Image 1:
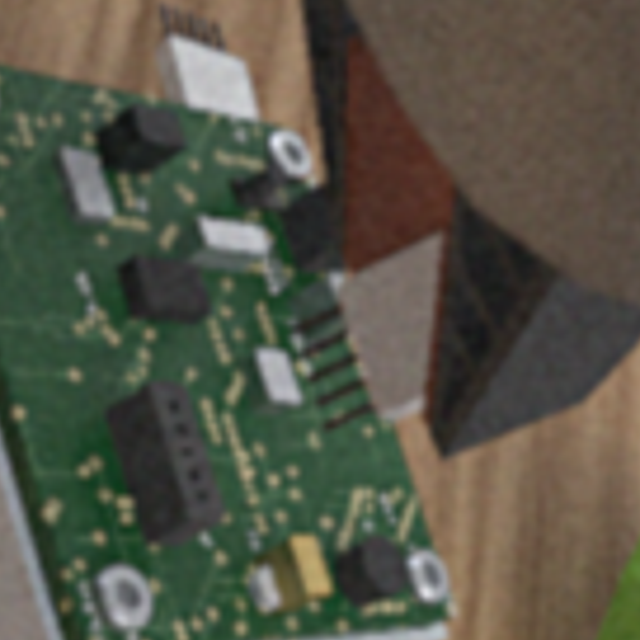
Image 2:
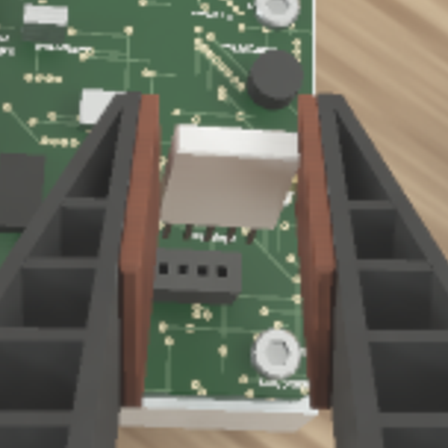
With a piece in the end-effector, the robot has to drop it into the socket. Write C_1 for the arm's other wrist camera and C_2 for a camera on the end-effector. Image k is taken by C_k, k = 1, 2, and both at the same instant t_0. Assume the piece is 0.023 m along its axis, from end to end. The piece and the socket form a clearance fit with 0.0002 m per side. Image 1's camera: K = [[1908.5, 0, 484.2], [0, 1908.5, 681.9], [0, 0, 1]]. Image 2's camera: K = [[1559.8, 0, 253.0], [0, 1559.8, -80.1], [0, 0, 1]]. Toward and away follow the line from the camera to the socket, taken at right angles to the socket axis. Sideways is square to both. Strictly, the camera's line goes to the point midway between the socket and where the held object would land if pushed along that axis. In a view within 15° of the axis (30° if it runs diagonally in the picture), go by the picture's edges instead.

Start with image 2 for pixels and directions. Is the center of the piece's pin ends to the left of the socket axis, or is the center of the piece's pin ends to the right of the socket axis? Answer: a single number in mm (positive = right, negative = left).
0.7

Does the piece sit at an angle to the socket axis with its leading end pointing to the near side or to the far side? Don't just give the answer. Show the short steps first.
Leading end at x=207, y=238
20 mm back along its center line: x=234, y=154
If it were straight, that would be at x=233, y=191
The difference has a component of 34.7 px to the far side
At about 8.73 px/mm, that's 34.7 / 8.73 = 4.0 mm
Its rear end leans asin(4.0 / 20) = 12° that way, so its leading end points to the near side
=> Near side
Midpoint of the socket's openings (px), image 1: x=188, y=450
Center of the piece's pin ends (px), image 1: x=308, y=379
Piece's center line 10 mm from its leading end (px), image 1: x=394, y=339
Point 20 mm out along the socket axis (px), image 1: x=322, y=370
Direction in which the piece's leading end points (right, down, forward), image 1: [-0.86, 0.33, 0.39]
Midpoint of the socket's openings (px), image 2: x=183, y=269
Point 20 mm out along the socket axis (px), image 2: x=205, y=229
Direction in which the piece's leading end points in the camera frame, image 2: [-0.18, 0.62, 0.76]
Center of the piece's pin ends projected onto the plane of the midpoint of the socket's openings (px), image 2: x=186, y=275
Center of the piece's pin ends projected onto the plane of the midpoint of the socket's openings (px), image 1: x=184, y=454

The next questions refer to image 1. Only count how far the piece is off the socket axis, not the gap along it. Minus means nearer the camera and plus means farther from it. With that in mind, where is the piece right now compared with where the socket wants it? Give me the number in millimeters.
-0.9 mm

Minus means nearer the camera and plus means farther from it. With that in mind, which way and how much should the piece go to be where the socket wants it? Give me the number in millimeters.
+0.9 mm
